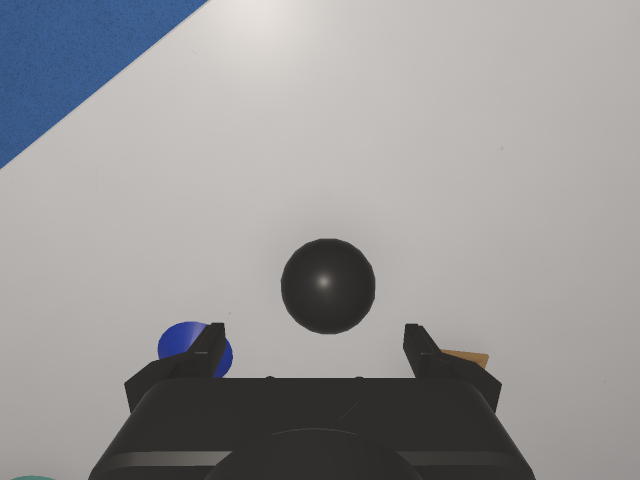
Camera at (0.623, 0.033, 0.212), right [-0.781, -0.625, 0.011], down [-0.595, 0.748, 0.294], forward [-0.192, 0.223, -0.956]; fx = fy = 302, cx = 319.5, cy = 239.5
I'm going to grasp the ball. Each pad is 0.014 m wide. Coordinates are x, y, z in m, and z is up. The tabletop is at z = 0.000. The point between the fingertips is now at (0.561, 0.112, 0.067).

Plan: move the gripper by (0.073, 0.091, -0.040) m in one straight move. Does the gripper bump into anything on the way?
Yes.

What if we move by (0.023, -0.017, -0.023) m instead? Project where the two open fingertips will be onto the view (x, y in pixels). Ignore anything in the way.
(220, 272) and (385, 273)

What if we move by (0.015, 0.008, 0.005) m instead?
(192, 335) and (376, 336)

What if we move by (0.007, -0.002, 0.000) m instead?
(217, 325) and (397, 326)

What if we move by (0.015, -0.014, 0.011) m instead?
(209, 313) and (407, 314)

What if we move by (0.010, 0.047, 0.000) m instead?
(165, 380) and (335, 380)

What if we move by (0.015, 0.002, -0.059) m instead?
(230, 278) and (364, 279)

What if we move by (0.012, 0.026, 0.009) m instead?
(175, 366) and (359, 366)

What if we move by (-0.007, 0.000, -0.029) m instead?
(247, 314) and (399, 315)
